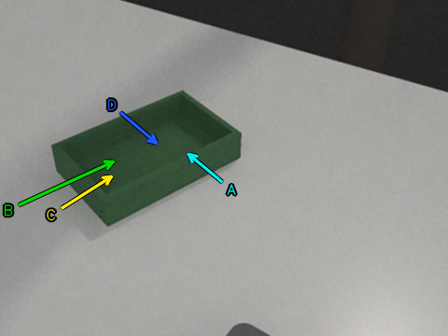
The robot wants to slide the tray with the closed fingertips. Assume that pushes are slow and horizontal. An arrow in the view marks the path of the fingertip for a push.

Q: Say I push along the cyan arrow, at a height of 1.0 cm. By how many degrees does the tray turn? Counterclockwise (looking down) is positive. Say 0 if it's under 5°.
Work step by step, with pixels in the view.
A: The push goes from (221, 181) to (188, 154).
In the view, it goes mostly left.
The center of mass is at (149, 155).
The push's line passes above the center of mass.
Pushing left, above the center of mass, turns it counterclockwise.
Answer: 17
